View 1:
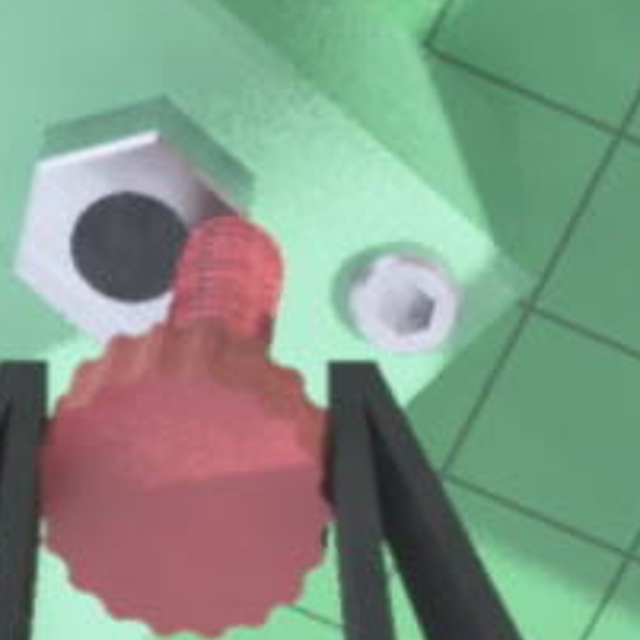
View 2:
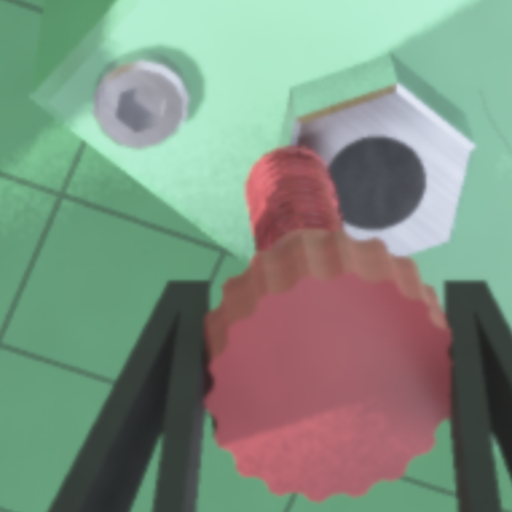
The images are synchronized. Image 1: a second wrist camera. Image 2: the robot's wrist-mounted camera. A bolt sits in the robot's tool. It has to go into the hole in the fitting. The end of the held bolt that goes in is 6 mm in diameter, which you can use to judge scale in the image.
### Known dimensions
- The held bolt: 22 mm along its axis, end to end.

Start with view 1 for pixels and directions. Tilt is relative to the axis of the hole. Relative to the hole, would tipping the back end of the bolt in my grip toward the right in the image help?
Yes
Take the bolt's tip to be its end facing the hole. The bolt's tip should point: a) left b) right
a
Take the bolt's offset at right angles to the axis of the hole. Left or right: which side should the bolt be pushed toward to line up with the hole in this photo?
left
